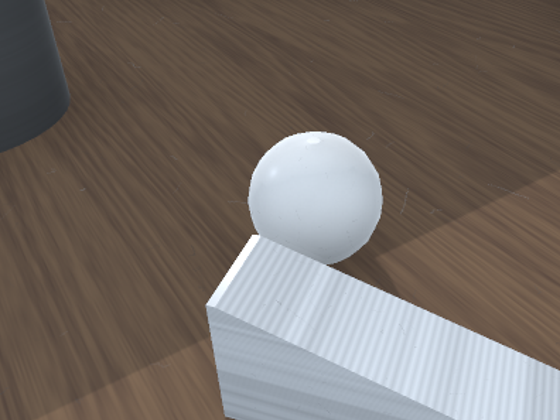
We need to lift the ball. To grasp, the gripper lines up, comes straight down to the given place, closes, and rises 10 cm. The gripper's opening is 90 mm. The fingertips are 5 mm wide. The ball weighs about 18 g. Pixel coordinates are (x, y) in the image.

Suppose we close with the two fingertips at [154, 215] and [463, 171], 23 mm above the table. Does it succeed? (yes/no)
yes
